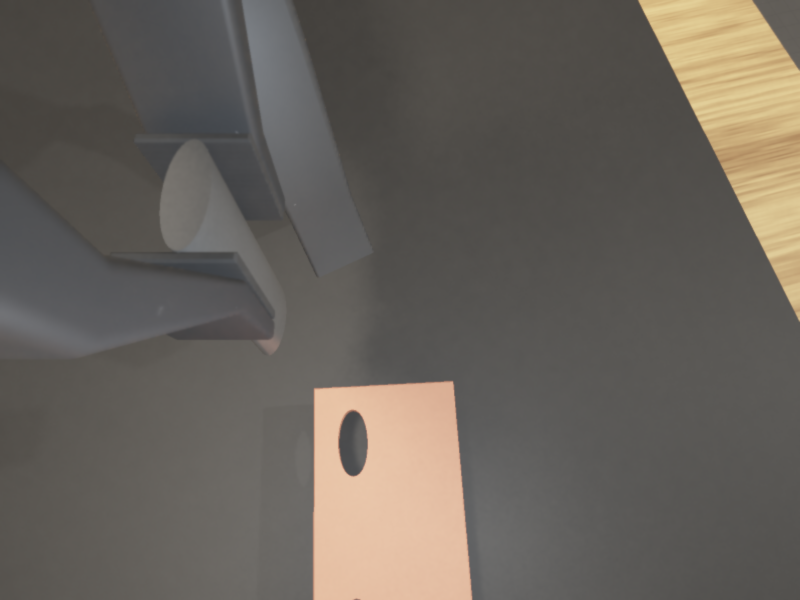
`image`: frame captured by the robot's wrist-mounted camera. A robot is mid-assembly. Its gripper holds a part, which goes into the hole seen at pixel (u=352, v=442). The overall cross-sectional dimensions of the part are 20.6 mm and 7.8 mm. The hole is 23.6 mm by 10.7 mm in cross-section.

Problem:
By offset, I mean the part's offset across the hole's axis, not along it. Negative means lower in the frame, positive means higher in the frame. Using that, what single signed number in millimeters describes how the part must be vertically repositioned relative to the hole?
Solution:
-25 mm
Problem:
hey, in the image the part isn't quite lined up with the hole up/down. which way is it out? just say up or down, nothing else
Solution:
up
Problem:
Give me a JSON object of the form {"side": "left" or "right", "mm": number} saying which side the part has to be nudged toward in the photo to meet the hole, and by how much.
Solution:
{"side": "right", "mm": 17}
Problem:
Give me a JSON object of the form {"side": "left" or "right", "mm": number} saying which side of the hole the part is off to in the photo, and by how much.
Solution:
{"side": "left", "mm": 17}
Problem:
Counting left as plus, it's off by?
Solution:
17 mm
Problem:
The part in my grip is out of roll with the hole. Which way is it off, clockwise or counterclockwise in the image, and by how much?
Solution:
Clockwise, by 3°.
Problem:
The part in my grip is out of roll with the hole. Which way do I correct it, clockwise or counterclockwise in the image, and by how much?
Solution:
Counterclockwise, by 3°.
